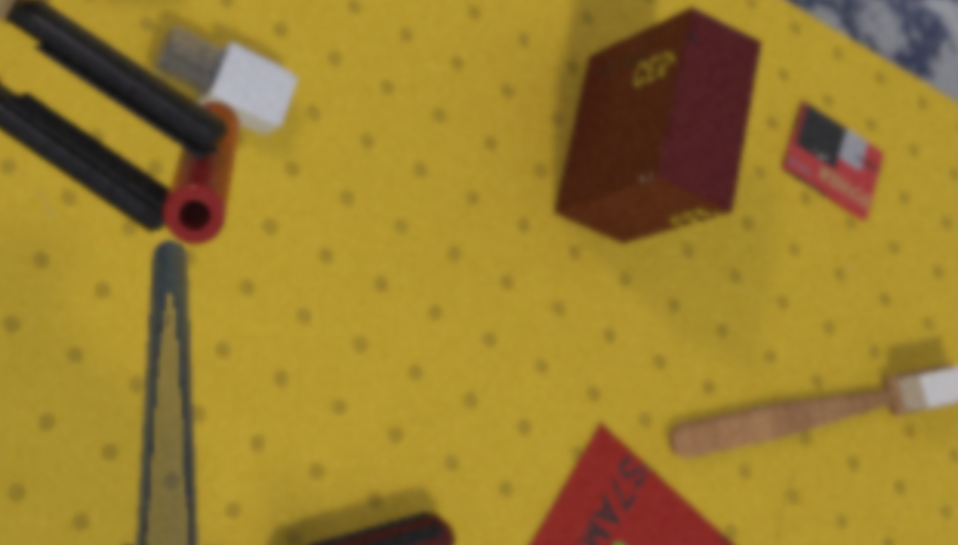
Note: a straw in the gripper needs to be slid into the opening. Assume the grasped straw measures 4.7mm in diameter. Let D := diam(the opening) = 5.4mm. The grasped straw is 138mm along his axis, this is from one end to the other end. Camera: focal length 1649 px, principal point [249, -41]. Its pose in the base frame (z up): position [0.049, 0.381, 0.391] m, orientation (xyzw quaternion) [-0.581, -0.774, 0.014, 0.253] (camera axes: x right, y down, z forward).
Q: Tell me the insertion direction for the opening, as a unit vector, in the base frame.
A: [-0.55, 0.25, -0.80]

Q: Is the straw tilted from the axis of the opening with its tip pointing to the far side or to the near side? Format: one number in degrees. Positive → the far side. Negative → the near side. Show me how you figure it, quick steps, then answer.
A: If it were straight, the straw would be seen about 20° from end-on
It's seen about 13° from end-on
Its tail end leans 20 - 13 = 7° to the near side, so its tip points to the far side
Answer: +7

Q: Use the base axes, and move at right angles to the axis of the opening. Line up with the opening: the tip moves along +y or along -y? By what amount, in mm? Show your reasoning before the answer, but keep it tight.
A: Move right ≈ 2.1 mm, along [0.01, 0.96, 0.29]
Move to the far side ≈ 12.2 mm, along [0.84, 0.15, -0.53]
y: 2.1 × 0.96 + 12.2 × 0.15 = 3.8 mm
Answer: +y, 3.8 mm

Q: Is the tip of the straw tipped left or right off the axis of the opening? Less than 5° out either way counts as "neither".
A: neither

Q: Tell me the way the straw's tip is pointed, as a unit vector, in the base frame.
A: [-0.45, 0.21, -0.87]

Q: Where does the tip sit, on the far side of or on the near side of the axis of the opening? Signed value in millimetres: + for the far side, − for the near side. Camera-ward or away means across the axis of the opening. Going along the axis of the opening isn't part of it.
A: -12.2

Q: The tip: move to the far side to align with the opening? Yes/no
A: yes

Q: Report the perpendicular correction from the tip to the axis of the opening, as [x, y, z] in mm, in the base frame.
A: [10.2, 3.8, -5.9]

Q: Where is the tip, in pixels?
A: [169, 258]

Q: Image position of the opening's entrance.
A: [194, 215]

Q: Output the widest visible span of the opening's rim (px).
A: 33 px

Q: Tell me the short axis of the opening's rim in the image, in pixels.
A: 31 px

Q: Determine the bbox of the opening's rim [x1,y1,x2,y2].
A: [178, 199, 210, 231]

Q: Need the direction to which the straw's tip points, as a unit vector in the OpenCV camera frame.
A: [-0.05, -0.05, 1.00]

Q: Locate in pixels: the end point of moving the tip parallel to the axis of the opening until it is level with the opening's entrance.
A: [198, 142]
